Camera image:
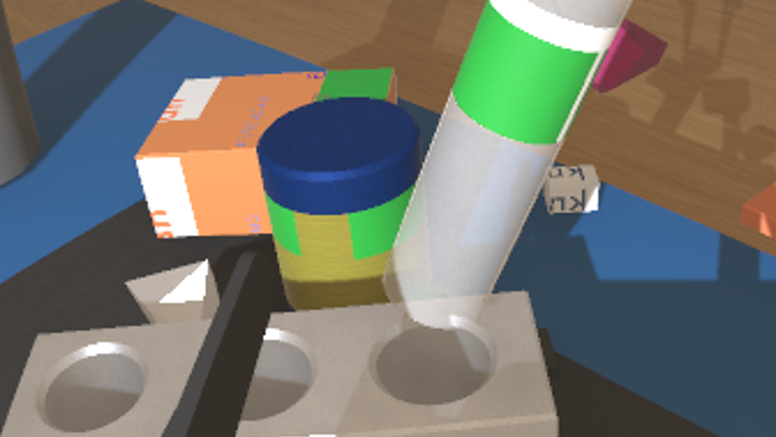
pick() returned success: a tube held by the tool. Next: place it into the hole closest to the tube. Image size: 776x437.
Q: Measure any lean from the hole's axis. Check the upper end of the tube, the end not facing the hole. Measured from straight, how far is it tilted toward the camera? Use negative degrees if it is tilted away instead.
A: 4°
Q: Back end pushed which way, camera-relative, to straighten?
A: Away from the camera.
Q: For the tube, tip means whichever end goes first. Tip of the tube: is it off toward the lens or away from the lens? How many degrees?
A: Away from the lens, 4°
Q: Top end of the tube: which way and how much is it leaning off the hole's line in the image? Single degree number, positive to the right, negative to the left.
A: 21°
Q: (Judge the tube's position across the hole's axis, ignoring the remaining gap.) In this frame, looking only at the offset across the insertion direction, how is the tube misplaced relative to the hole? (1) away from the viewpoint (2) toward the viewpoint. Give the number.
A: 1
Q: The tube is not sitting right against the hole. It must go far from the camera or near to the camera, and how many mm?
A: Near to the camera, by 8 mm.
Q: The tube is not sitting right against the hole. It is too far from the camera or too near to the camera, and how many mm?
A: Too far from the camera, by 8 mm.
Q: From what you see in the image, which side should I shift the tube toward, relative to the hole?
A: The left
